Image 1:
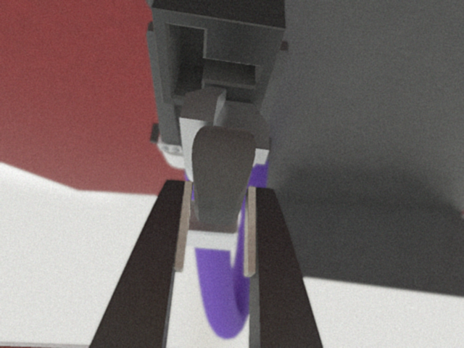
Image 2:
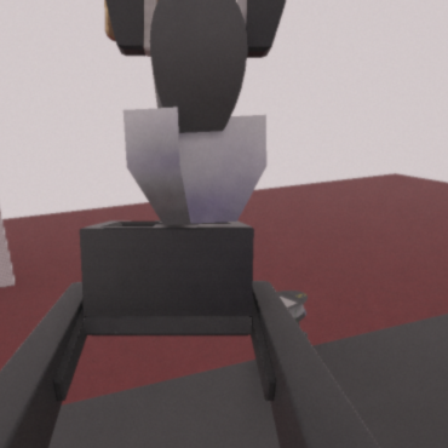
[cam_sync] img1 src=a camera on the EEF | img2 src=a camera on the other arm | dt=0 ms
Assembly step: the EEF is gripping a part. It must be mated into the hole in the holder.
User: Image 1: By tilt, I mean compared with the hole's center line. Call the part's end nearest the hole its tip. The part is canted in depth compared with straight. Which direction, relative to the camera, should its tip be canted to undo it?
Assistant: Toward the camera

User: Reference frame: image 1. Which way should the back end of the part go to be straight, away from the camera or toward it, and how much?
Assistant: Away from the camera, 2 degrees.

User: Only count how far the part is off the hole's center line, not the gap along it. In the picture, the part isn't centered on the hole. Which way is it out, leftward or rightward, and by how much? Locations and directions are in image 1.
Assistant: Rightward, 8 mm

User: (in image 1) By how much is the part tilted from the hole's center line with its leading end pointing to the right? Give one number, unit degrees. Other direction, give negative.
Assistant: 2

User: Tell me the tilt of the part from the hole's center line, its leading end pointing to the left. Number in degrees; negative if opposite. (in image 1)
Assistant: -2

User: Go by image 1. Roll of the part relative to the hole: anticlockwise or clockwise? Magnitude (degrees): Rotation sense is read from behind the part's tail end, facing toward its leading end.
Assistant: 2° anticlockwise

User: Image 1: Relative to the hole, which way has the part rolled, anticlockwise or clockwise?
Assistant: Anticlockwise

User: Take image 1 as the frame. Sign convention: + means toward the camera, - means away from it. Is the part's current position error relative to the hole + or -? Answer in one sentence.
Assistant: The error is -.

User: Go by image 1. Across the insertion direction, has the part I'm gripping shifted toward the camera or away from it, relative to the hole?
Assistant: It has shifted away from the camera.
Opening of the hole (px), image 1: [214, 72]
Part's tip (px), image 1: [231, 105]
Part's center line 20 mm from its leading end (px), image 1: [225, 145]
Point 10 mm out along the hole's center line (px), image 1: [211, 92]
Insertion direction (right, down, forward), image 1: [0.06, -0.86, 0.50]
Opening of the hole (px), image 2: [170, 223]
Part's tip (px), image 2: [199, 223]
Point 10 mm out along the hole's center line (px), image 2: [169, 185]
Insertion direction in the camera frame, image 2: [0.01, 0.98, 0.21]
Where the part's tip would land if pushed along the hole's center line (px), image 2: [199, 226]
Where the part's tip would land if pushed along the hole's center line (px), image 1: [231, 104]

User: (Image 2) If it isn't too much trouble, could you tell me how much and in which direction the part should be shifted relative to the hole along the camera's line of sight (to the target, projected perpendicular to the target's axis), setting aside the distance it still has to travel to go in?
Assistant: 15 mm away from the camera

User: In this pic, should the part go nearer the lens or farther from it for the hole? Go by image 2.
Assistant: Farther
